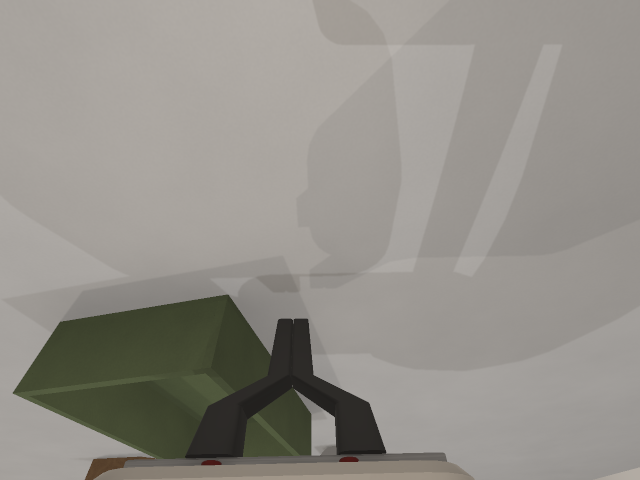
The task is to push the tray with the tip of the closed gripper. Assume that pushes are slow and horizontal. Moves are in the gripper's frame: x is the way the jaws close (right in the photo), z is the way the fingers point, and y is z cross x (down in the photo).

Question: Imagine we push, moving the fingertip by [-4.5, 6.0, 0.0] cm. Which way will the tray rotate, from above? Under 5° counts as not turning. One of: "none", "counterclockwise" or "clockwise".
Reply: counterclockwise

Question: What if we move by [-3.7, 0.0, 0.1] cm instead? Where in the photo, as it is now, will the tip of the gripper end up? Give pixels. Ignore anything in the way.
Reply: [202, 327]
